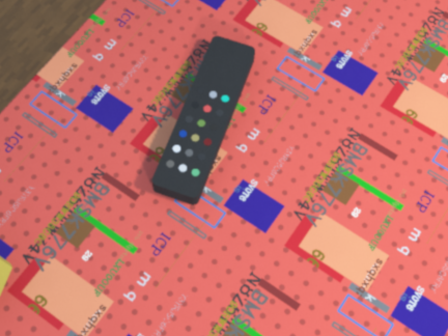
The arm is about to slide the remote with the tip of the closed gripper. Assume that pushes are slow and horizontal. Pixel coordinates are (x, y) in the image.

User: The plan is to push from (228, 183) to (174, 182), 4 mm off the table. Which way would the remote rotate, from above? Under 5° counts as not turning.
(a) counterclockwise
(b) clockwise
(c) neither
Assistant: b
